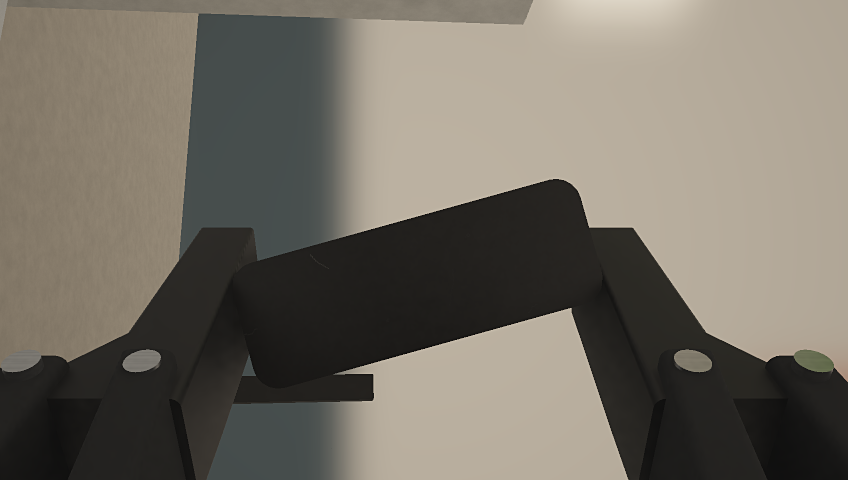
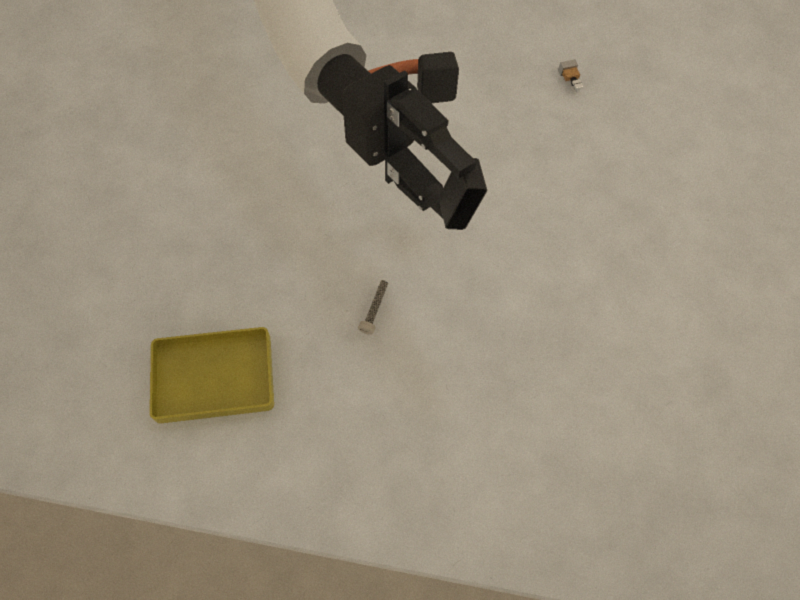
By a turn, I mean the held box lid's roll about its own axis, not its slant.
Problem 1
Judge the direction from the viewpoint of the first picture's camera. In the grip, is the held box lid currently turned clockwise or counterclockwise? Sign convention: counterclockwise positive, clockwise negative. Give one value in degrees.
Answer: 16

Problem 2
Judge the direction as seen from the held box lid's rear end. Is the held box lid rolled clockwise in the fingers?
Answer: no

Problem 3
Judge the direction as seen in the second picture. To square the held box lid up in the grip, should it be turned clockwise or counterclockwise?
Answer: counterclockwise
